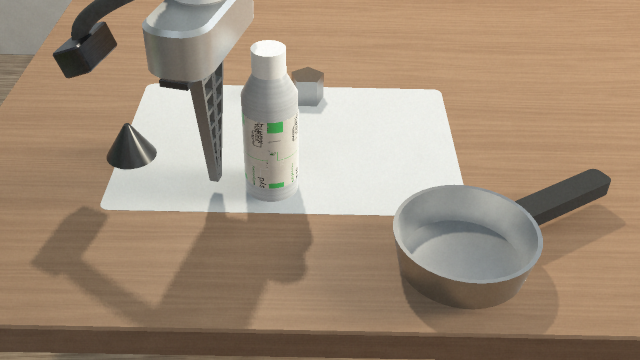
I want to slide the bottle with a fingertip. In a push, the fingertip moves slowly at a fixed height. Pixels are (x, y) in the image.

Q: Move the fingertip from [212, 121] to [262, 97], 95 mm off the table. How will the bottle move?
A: It starts to tip over.
